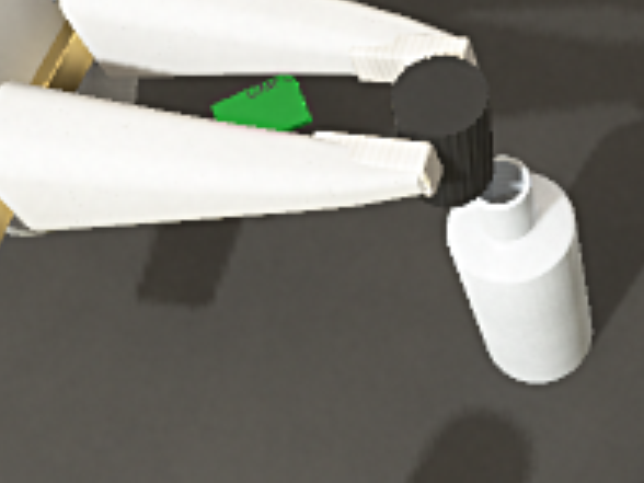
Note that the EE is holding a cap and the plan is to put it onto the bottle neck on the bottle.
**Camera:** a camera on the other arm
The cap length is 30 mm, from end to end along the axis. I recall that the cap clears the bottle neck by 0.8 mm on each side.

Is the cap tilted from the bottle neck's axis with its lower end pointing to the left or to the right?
left
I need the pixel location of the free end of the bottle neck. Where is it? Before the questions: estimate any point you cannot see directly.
x=499, y=182
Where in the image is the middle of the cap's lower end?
x=449, y=169
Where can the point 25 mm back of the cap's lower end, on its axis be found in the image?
x=441, y=107
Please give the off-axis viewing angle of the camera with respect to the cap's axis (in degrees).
30°
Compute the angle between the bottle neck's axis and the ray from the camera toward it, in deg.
33°
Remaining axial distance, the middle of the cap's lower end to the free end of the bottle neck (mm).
9.7 mm
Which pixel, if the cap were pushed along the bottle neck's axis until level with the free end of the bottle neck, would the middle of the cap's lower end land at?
x=457, y=192
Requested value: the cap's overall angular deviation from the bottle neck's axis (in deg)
7°
